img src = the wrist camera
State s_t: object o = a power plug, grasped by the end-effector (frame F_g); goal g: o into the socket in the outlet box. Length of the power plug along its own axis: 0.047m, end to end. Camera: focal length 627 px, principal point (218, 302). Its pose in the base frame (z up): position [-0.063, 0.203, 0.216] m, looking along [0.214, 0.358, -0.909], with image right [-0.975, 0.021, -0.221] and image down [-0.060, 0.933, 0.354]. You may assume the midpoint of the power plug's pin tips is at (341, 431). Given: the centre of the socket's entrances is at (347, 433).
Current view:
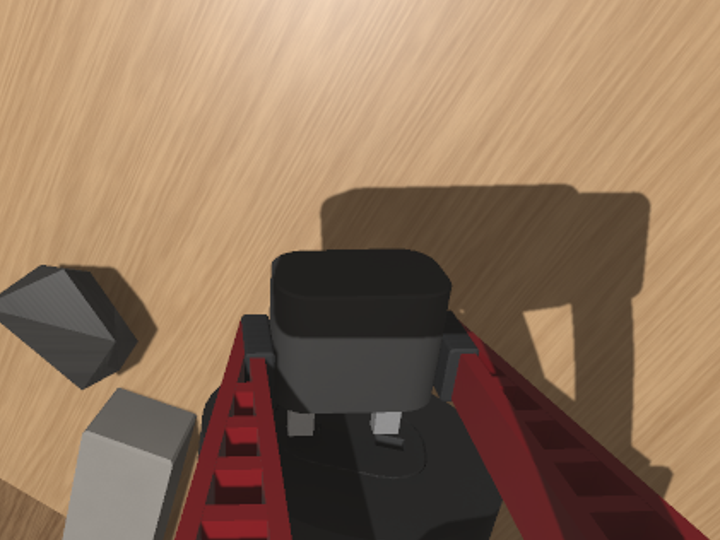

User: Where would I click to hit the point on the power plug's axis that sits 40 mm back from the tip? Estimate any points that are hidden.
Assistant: (355, 297)

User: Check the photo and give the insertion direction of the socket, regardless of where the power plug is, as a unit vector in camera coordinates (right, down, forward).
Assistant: [-0.10, 0.92, 0.38]

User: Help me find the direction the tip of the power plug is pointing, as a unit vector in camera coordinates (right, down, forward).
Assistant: [0.01, 0.87, 0.49]

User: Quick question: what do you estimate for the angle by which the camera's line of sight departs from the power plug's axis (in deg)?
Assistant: 49.8°

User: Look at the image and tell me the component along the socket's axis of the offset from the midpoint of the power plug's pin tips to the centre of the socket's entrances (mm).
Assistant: 2 mm

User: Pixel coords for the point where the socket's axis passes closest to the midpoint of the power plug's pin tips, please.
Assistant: (348, 427)

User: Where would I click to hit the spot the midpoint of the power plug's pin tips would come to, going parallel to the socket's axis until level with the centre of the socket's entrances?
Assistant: (340, 437)

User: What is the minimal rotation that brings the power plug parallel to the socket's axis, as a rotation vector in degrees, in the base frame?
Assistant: [8, -1, -5]

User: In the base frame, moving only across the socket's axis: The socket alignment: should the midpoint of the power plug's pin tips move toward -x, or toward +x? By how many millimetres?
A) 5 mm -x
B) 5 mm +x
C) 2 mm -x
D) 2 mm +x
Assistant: C

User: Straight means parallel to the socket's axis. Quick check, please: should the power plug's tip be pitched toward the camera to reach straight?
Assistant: Yes

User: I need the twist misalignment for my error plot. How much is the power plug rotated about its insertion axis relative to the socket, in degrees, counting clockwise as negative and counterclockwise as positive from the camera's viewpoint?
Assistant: 14.1°

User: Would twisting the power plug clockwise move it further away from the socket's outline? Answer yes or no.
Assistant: No

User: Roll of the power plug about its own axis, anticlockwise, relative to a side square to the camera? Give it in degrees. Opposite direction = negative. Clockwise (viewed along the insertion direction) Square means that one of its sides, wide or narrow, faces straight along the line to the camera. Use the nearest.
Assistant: 14.5

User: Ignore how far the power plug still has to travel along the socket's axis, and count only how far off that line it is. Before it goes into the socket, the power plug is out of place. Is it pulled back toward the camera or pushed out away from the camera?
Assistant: Pulled back

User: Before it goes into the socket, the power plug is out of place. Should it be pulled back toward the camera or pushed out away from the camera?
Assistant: Pushed out

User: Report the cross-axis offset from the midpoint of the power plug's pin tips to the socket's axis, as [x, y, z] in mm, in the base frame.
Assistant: [-1.7, 0.2, -2.4]

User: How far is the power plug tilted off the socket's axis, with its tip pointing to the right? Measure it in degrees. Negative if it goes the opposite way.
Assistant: 4.2

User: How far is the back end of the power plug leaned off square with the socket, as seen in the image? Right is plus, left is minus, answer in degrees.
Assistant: -4.2°
